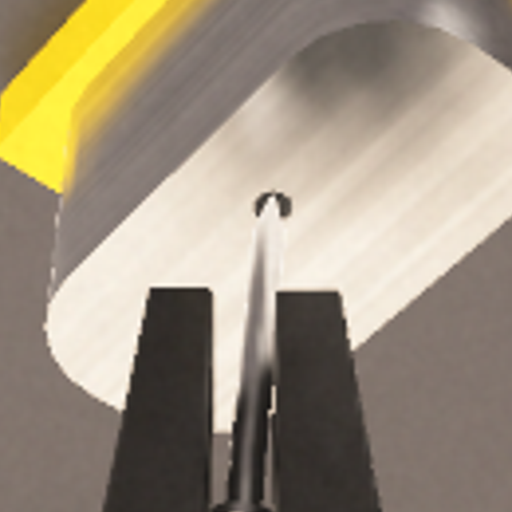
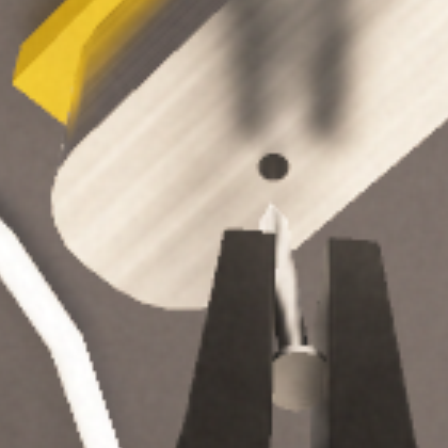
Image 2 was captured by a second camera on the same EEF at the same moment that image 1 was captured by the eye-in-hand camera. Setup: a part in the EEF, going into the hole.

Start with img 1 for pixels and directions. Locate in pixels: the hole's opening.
(273, 207)
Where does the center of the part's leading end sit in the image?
(272, 197)
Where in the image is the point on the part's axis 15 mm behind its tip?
(257, 361)
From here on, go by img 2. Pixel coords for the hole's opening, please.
(273, 167)
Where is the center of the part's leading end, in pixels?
(271, 205)
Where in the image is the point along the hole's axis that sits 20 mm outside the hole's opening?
(272, 298)
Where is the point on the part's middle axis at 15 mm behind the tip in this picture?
(283, 287)
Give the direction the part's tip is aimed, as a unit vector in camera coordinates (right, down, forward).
[-0.09, -0.51, 0.86]
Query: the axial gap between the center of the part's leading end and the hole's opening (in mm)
2
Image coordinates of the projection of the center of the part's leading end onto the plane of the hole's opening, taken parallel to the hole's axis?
(271, 192)
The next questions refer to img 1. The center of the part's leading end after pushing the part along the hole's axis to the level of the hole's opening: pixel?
(272, 178)
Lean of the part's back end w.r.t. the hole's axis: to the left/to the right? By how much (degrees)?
4° left
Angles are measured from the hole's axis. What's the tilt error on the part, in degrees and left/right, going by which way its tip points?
4° right
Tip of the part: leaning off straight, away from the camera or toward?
Toward
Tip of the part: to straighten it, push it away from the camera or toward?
Away
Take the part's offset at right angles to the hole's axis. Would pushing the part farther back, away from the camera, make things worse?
No
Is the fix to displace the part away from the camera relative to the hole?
Yes
